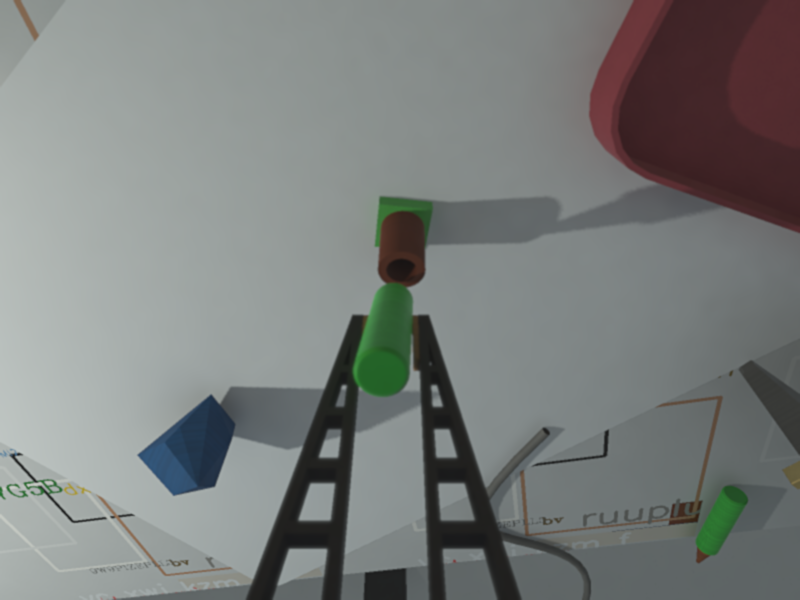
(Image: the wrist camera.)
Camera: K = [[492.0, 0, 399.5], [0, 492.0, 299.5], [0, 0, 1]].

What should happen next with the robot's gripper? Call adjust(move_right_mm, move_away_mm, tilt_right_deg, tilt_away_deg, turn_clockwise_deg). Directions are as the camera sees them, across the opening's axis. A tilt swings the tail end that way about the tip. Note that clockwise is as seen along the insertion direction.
adjust(2.1, -6.1, 2, 26, 0)
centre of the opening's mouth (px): [401, 270]
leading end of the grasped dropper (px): [396, 285]
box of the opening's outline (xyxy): [386, 258, 417, 282]
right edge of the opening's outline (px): [417, 271]
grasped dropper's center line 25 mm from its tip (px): [392, 304]
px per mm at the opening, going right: 2.4
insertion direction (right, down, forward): [0.02, -0.71, 0.71]
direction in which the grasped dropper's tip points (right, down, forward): [0.04, -0.32, 0.95]
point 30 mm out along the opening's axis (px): [400, 324]
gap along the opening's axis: 2.5 mm
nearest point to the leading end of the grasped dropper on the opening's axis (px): [401, 274]
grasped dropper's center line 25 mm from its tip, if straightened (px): [394, 330]
